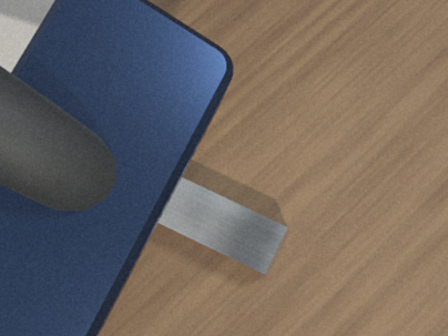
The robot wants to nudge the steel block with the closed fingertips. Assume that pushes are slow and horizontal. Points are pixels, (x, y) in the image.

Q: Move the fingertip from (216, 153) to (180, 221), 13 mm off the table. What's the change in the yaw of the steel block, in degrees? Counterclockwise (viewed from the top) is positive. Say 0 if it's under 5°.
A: 32
